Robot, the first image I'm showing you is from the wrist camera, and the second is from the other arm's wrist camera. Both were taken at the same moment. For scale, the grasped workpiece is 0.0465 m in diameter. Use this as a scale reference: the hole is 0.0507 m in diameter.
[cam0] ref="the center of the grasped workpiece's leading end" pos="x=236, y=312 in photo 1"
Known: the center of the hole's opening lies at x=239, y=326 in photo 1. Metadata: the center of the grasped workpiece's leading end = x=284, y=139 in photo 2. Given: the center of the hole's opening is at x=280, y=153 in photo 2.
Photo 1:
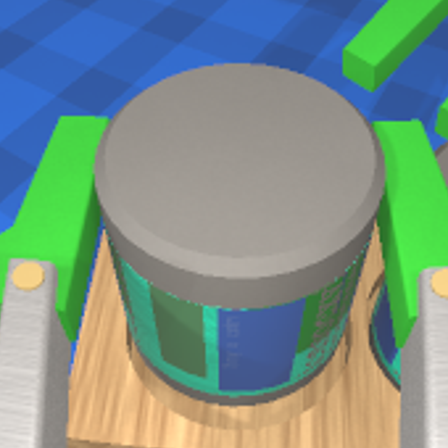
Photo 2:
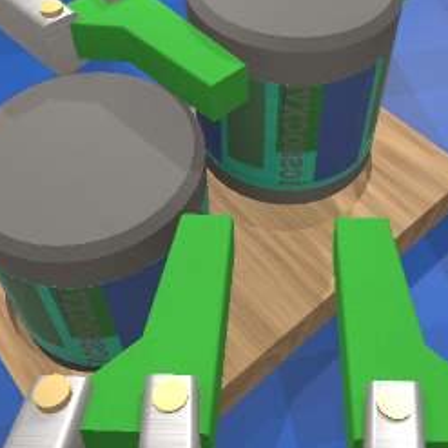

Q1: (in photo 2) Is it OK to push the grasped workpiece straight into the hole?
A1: Yes. It's lined up and straight, so slide it straight in.

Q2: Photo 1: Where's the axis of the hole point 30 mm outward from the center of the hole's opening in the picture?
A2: x=241, y=250

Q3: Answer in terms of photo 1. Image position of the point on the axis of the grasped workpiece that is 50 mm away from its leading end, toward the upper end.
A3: x=240, y=155

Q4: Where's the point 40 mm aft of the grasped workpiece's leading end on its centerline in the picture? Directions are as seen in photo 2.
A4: x=291, y=19

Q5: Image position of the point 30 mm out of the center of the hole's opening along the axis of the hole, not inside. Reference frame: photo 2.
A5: x=285, y=73

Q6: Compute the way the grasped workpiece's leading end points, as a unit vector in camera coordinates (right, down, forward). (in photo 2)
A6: [-0.01, 0.68, 0.73]

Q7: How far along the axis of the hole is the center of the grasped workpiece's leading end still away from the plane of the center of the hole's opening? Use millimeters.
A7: 5.8 mm

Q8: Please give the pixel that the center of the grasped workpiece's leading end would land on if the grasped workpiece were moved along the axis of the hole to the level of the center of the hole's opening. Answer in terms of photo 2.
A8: x=283, y=153

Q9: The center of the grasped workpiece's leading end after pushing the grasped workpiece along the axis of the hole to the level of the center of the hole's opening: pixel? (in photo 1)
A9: x=236, y=325
